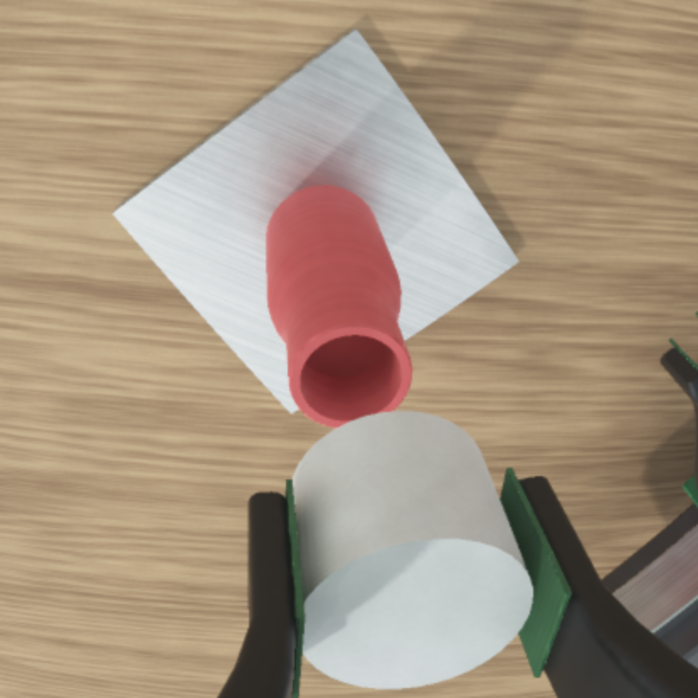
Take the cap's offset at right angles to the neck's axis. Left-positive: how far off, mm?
-2 mm

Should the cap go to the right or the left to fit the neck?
It should go to the left.

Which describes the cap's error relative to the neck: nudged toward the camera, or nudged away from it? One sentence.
It's nudged toward the camera.

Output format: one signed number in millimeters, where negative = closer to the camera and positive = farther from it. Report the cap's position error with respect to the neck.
-1

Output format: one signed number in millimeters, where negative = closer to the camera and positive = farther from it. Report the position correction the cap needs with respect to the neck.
1
